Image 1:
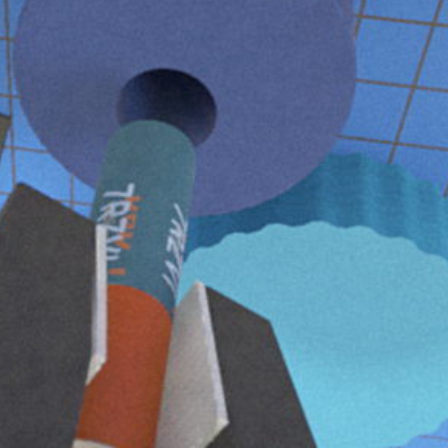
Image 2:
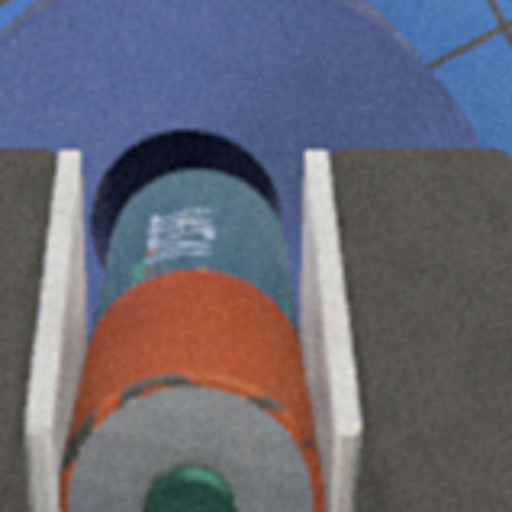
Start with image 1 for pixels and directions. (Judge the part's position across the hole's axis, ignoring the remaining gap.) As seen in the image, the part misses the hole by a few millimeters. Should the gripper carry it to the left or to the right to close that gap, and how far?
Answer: To the right, 0.7 mm
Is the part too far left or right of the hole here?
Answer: left
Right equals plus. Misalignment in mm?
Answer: -0.7 mm
